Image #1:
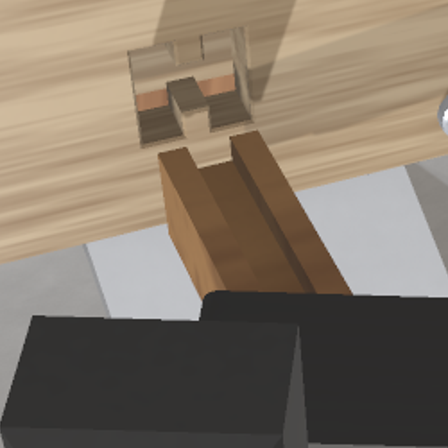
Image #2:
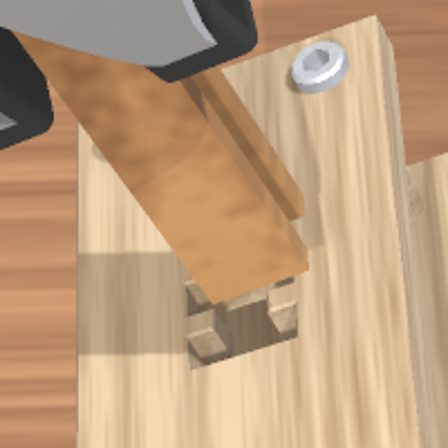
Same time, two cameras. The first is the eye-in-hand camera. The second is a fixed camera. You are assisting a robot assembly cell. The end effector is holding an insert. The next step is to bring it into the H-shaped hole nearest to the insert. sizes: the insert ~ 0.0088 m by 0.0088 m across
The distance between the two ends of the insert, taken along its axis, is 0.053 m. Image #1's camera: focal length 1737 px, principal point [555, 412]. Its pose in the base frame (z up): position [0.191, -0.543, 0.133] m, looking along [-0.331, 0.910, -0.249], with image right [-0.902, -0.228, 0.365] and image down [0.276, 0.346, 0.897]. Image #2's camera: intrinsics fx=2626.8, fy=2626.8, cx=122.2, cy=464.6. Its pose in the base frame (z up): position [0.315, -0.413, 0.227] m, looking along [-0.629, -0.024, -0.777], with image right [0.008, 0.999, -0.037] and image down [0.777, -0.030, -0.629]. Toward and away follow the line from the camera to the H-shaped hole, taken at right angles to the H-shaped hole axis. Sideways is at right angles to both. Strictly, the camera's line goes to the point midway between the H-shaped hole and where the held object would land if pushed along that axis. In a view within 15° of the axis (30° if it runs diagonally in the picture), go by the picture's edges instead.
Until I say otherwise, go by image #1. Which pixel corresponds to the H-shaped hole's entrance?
[193, 88]
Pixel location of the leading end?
[212, 182]
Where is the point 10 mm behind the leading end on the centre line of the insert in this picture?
[250, 252]
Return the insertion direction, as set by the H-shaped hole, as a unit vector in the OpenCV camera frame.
[-0.43, -0.69, 0.59]
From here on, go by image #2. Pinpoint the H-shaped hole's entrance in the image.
[239, 309]
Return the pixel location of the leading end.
[258, 249]
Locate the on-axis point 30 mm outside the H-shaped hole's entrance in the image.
[87, 77]
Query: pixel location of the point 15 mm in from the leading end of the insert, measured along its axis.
[178, 134]
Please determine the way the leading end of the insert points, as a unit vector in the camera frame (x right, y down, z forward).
[0.46, 0.56, 0.69]
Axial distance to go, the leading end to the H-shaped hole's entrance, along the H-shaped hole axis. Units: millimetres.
7.1 mm
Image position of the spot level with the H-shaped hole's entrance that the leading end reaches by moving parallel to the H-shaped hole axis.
[291, 300]
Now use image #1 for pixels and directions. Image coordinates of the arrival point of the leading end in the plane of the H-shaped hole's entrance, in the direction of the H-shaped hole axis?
[188, 134]
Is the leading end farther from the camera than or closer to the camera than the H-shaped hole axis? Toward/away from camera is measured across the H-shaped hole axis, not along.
Farther
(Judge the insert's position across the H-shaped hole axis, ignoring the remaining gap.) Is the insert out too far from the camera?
Yes
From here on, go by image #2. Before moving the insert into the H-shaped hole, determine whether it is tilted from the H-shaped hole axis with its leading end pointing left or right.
Right
